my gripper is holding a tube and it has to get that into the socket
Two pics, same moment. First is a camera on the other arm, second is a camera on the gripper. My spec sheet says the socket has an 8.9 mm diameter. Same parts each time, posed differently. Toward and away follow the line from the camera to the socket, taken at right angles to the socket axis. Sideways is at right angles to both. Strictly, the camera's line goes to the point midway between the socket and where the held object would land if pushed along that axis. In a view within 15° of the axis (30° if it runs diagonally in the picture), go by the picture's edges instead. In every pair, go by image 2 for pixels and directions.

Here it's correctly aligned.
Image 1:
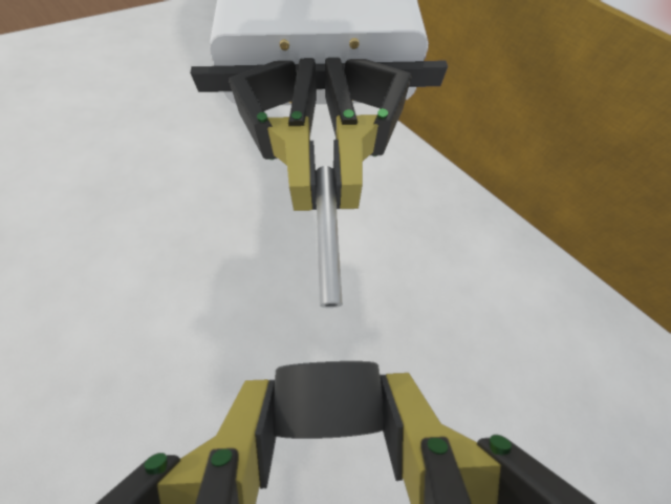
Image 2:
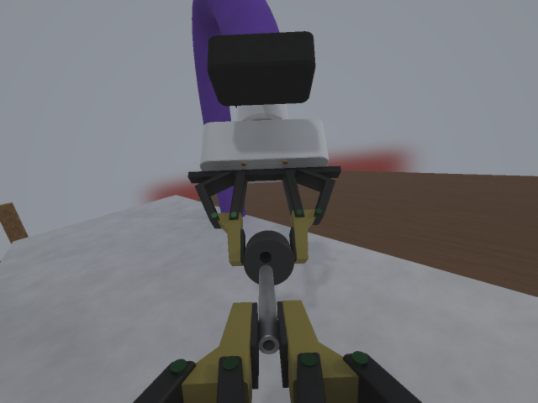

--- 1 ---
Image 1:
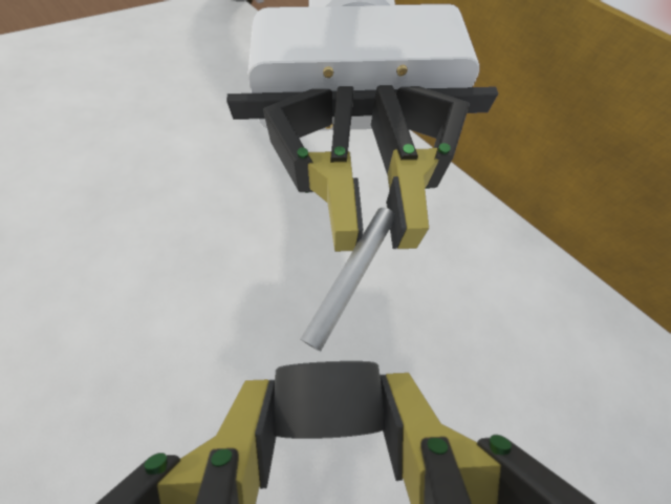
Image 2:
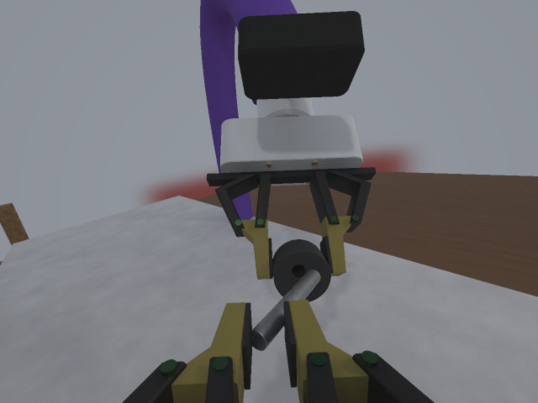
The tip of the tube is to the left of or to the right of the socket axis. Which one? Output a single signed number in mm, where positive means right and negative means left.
+7.5

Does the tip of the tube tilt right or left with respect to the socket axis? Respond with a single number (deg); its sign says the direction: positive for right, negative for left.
+30
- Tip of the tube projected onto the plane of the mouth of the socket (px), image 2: (311, 271)
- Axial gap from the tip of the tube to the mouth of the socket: 6.7 mm

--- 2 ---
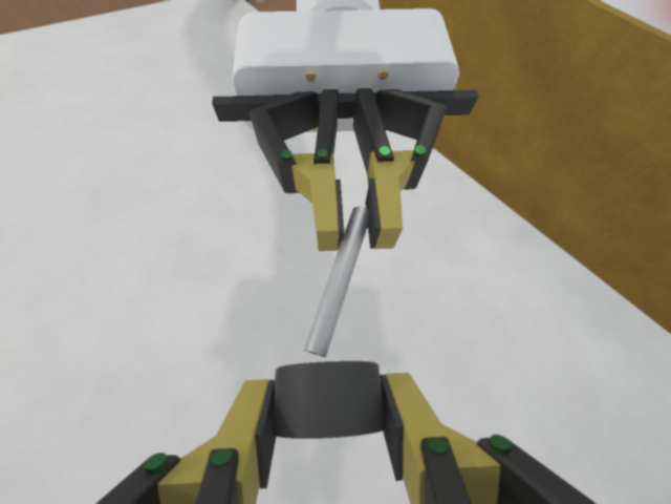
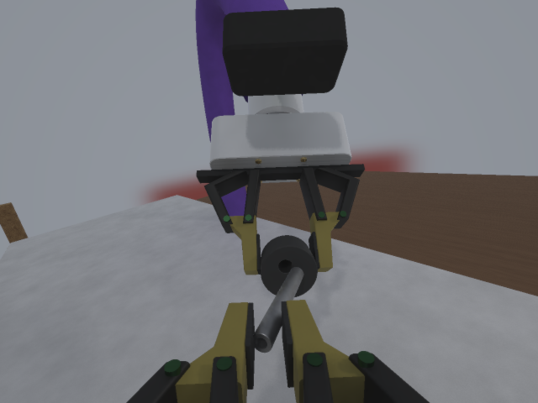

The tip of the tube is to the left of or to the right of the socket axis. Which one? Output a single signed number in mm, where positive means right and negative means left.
+5.8

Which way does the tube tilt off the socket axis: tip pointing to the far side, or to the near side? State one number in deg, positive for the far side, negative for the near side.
+6

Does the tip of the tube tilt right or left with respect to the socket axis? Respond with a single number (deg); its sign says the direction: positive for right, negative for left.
+20
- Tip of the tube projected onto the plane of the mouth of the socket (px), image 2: (295, 270)
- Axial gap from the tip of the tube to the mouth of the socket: 4.2 mm

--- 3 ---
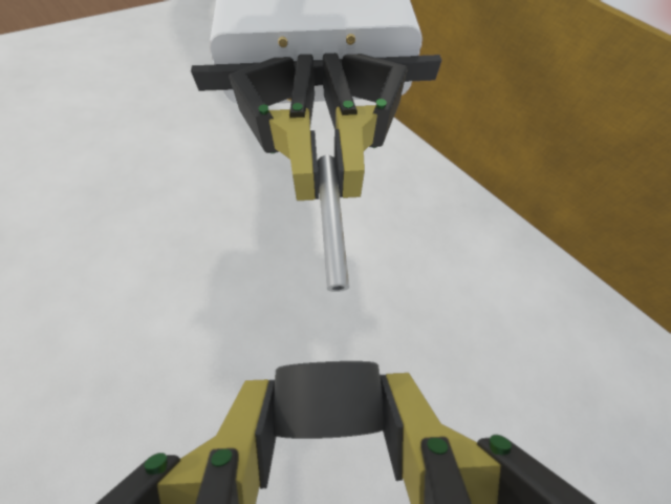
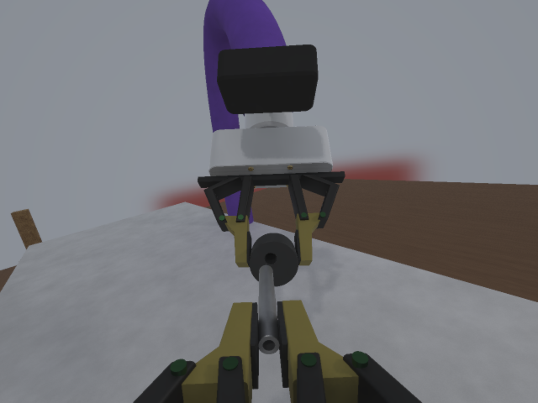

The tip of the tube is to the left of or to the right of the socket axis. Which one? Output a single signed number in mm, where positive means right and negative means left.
-3.0

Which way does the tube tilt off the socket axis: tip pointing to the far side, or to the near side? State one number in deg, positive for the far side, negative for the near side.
-2

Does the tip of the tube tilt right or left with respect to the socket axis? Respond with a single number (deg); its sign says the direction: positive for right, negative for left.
-2
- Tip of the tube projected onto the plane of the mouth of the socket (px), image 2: (266, 255)
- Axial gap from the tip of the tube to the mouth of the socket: 26.4 mm
